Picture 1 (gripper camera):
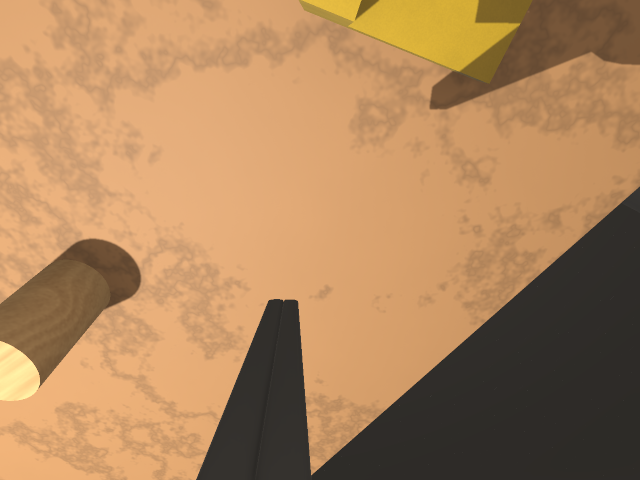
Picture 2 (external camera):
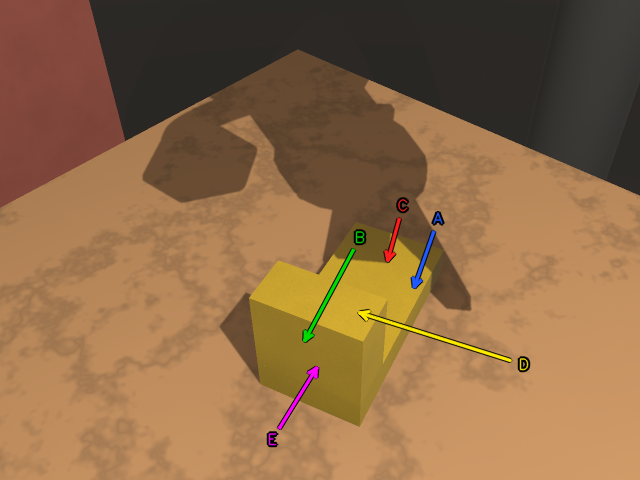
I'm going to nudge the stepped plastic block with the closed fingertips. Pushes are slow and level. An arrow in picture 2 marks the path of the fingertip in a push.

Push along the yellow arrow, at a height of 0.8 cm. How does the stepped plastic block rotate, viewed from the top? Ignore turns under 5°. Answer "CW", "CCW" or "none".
CCW

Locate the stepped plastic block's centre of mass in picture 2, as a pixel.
[344, 319]
